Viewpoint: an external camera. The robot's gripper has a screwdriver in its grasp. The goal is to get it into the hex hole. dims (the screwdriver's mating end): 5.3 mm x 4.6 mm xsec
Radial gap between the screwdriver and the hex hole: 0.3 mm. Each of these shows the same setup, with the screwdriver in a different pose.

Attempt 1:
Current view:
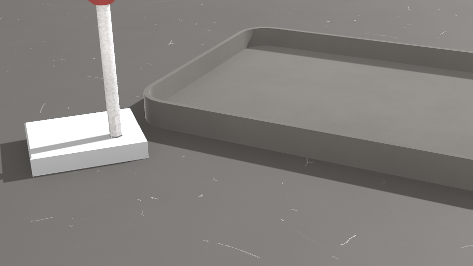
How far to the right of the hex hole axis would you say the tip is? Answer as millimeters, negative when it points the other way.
0

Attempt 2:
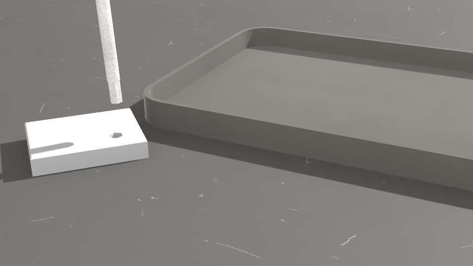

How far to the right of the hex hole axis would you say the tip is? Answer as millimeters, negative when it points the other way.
+2

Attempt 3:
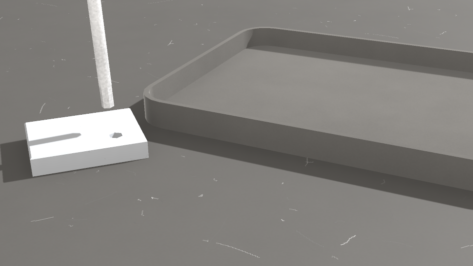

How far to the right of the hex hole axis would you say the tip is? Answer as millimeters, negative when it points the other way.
-2

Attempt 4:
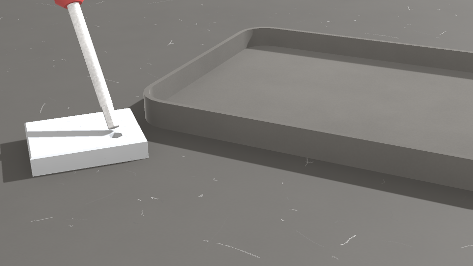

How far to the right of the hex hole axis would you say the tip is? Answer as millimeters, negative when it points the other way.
0
